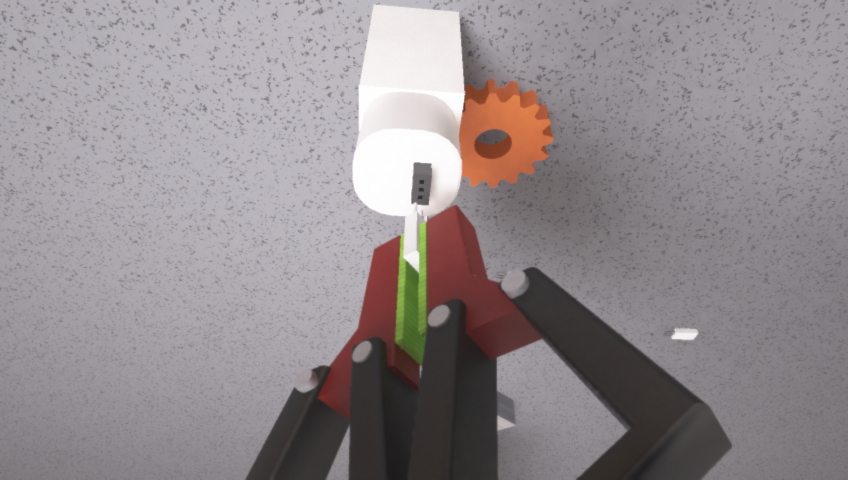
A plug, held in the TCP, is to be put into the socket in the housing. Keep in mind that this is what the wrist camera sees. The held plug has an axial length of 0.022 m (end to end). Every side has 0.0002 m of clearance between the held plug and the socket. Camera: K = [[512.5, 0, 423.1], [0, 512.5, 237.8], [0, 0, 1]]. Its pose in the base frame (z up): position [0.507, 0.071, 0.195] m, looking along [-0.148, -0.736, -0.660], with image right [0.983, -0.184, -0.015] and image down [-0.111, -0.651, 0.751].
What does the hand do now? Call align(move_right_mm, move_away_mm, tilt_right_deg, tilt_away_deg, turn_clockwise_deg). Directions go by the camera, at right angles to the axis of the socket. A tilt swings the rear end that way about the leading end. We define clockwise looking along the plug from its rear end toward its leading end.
align(0.0, 0.0, 0, 0, 39)
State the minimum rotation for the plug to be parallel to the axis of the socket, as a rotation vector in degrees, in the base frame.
[0, 0, 0]
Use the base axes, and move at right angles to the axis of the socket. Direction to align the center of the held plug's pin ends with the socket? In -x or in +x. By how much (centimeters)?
0.0 cm
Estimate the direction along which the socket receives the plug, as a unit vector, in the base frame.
[-0.05, -0.17, -0.98]
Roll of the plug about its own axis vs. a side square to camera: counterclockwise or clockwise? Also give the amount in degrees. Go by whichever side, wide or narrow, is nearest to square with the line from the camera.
counterclockwise, 35°
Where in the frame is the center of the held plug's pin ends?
[421, 210]
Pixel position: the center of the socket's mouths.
[421, 190]
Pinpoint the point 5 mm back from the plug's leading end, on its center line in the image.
[420, 221]
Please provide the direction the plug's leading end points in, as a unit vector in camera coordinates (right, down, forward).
[0.00, -0.62, 0.78]
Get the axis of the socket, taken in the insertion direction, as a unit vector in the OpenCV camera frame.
[0.00, -0.62, 0.78]
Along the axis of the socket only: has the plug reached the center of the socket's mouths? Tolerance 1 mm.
no
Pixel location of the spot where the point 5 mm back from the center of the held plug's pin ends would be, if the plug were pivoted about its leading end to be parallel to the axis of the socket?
[420, 221]
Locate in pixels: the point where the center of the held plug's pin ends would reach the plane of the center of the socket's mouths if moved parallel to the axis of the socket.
[421, 190]
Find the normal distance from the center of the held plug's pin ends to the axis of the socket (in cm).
0.0 cm
